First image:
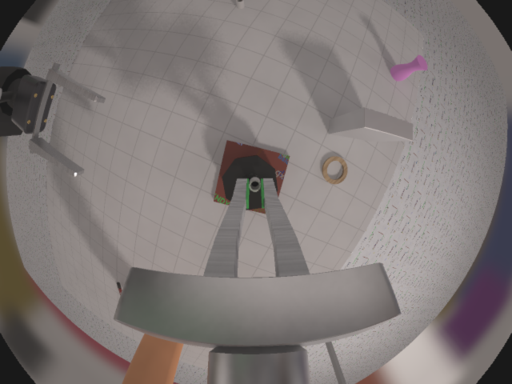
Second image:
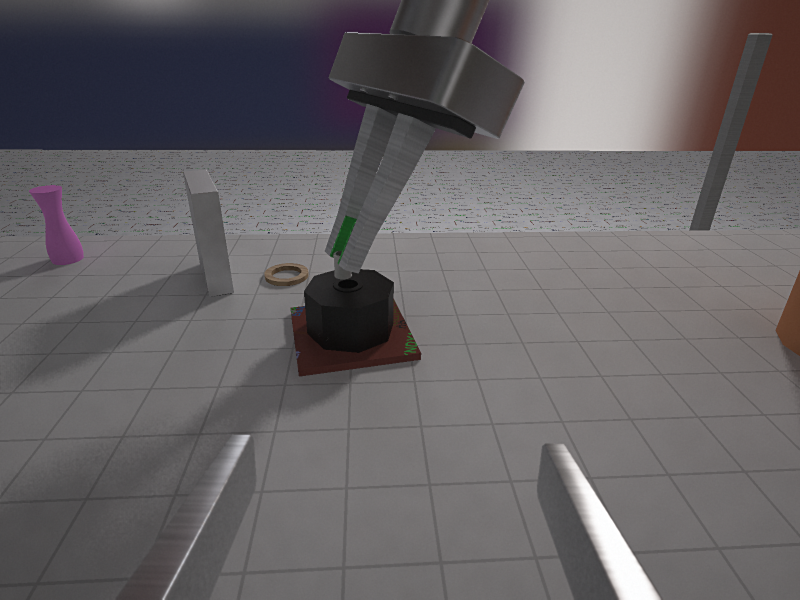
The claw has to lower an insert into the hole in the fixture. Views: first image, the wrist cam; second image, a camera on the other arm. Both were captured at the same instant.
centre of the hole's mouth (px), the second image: (348, 283)
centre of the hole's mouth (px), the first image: (251, 183)
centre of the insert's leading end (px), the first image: (254, 182)
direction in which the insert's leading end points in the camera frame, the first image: [-0.01, -0.22, 0.98]
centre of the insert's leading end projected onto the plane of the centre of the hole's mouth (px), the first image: (254, 181)
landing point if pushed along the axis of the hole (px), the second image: (343, 282)
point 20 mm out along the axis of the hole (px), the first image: (251, 187)
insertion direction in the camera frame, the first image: [-0.01, -0.22, 0.98]
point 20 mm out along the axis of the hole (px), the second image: (346, 254)
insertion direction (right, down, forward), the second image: [-0.02, 0.88, 0.47]
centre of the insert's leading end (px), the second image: (343, 275)
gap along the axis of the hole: 4.8 mm
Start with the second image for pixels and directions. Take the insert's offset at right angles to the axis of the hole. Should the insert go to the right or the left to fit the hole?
It should go to the right.
